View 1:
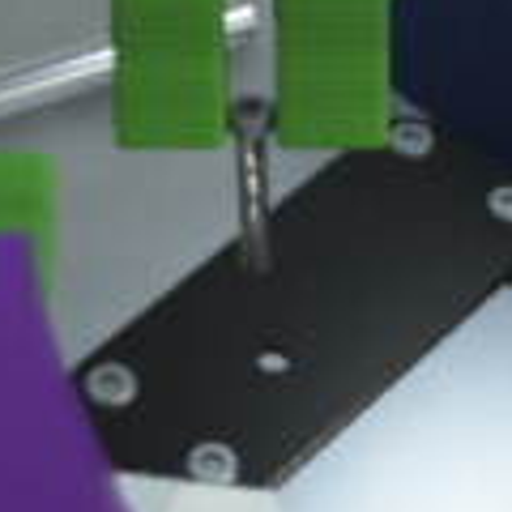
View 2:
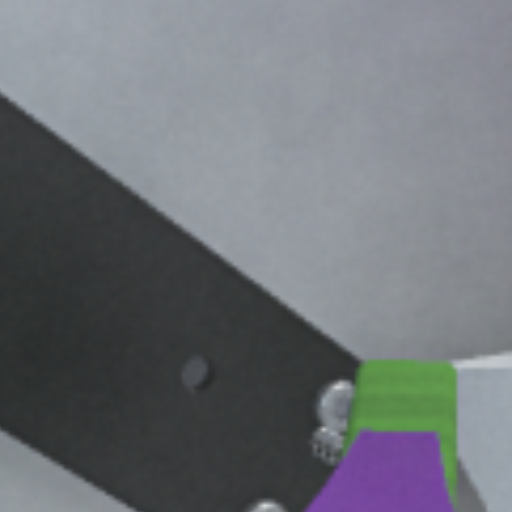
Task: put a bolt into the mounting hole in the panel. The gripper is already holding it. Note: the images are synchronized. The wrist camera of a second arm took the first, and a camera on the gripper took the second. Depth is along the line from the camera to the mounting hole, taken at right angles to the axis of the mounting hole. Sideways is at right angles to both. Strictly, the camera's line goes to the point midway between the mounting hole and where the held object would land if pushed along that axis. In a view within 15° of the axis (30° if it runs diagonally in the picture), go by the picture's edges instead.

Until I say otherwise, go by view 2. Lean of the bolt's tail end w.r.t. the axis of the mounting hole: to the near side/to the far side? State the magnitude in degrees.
Unclear from this view: somewhere between 29° to the near side and 4° to the far side. I'd look again from closer, or from another side.
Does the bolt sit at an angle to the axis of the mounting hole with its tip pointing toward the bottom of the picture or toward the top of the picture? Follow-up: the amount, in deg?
Hard to tell from this view: somewhere between 28° up and 2° down. A closer look or another angle would help.
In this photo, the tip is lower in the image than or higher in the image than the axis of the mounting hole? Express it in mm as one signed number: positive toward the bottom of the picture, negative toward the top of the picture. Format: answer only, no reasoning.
0.6
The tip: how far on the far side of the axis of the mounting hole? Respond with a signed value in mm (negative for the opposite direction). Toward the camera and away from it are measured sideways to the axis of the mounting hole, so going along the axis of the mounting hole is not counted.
4.1
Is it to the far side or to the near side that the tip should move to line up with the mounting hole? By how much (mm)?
Near side, 4.1 mm
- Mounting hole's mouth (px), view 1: (273, 356)
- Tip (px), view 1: (255, 261)
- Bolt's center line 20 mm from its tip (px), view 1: (250, 108)
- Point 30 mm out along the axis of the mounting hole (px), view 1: (290, 168)
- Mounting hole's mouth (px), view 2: (199, 374)
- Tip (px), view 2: (325, 441)
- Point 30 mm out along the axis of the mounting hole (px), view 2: (352, 446)
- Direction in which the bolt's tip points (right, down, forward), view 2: [-0.47, -0.30, 0.83]
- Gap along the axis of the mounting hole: 19.5 mm
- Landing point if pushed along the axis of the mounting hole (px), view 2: (229, 395)
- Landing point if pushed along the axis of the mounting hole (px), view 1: (246, 378)
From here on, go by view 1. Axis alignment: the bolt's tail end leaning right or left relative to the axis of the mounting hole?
Left
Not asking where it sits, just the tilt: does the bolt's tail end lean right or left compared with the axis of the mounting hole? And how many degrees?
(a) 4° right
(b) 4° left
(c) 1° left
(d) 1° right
b
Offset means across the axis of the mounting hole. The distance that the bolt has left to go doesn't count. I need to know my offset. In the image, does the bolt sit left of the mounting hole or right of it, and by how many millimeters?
Left of it, 2.6 mm
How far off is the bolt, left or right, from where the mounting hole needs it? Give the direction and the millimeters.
2.6 mm left
